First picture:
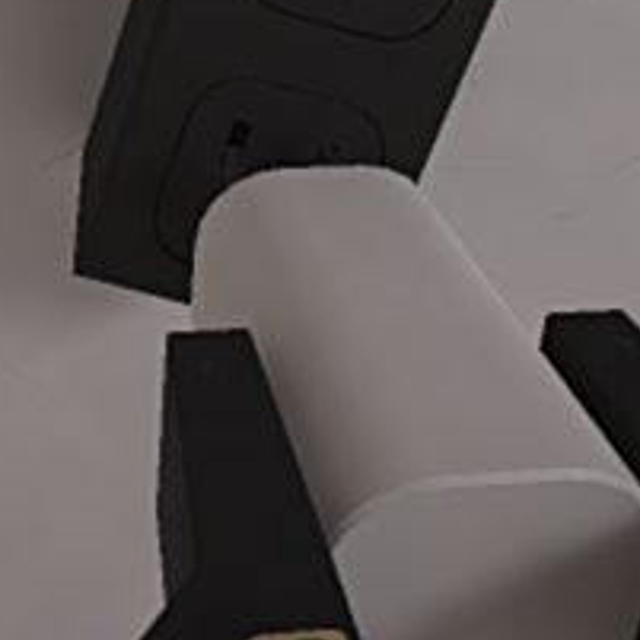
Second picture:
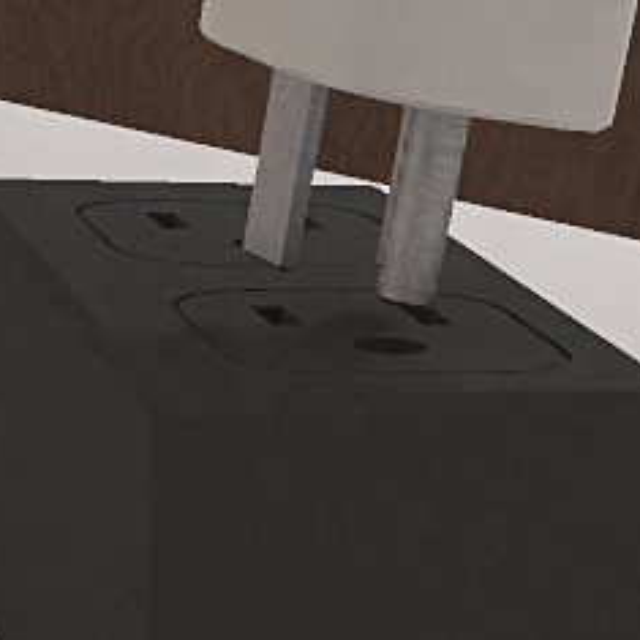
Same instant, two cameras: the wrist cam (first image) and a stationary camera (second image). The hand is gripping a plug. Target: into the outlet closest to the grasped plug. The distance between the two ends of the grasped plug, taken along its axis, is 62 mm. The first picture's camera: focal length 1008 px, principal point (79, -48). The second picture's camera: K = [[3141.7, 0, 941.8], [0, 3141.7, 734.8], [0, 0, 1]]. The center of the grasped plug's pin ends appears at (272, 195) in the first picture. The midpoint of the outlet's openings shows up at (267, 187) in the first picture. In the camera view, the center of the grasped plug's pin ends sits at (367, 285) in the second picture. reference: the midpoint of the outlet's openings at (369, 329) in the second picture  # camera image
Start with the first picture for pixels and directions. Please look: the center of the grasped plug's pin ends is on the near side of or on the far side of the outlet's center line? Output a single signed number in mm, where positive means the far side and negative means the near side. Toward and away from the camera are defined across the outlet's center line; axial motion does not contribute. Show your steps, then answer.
The first picture: tip at (272, 195), outlet at (267, 187)
The second picture: tip at (367, 285), outlet at (369, 329)
Let g be the gap along the axis, d the offset away from the first picture's camera, and s the offset to the right in the first picture
s ≈ 0.4 mm
In the first picture it looks 1.1 mm out along the axis: 0.51 g + 0.86 d = 1.1
In the second picture it looks 3.6 mm out along the axis: 0.98 g - 0.14 d + 0.16 s = 3.6
Solving: g = 3.5 mm, d = -0.8 mm
So: -0.8
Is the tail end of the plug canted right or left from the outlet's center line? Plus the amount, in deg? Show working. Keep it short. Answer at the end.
Tip at (272, 195)
50 mm back along its center line: (420, 499)
If it were straight, that would be at (349, 477)
The difference has a component of 63.8 px right
At about 11.05 px/mm, that's 63.8 / 11.05 = 5.8 mm
Its tail end leans asin(5.8 / 50) = 7° that way, so its tip points left
So: 7° right
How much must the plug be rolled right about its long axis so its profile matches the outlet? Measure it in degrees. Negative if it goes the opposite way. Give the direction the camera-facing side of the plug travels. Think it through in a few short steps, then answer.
Across its tip, its midline runs from (221, 197) to (321, 193)
Matched to the outlet, that would run from (224, 186) to (319, 204)
So it's rolled about 15° left
So: 15
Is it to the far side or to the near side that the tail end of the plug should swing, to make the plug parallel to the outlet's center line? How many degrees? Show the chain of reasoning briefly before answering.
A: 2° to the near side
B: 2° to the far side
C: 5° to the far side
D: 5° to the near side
Tip at (272, 195)
50 mm back along its center line: (420, 499)
If it were straight, that would be at (349, 477)
The difference has a component of 39.4 px to the far side
At about 8.83 px/mm, that's 39.4 / 8.83 = 4.5 mm
Its tail end leans asin(4.5 / 50) = 5° that way, so its tip points to the near side
So: D
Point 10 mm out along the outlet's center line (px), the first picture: (277, 226)
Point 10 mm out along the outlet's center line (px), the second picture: (373, 208)
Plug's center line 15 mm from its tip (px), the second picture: (401, 104)
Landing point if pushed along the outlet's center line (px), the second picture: (365, 327)
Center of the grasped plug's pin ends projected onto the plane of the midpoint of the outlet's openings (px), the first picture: (268, 182)
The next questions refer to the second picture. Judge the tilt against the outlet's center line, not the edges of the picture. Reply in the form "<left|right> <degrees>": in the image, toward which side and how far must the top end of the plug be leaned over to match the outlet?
left 8
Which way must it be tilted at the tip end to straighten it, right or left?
right
